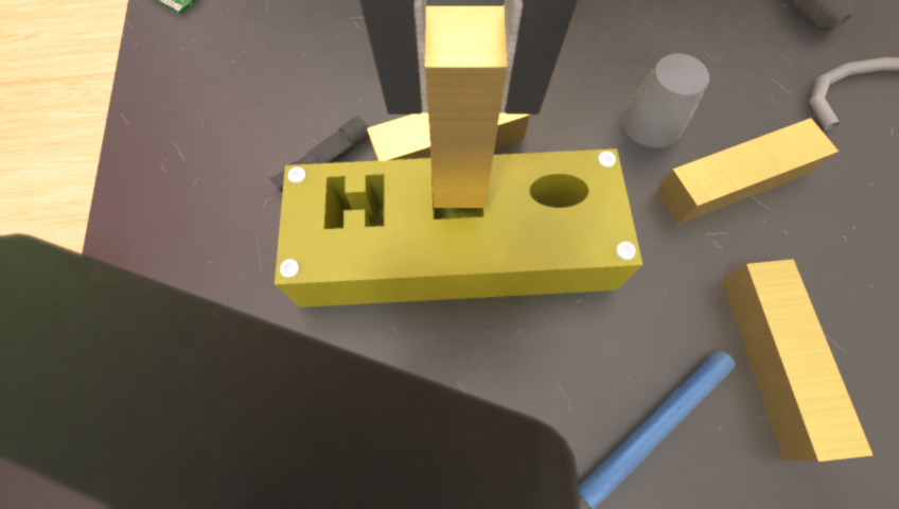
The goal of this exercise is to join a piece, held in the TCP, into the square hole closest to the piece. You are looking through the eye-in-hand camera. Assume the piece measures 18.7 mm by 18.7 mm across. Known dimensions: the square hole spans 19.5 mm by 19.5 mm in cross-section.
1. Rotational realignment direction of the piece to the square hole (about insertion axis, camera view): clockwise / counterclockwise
counterclockwise
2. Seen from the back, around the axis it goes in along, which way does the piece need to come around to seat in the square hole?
Counterclockwise
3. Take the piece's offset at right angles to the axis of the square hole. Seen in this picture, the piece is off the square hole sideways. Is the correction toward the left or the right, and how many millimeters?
Toward the left, 1 mm
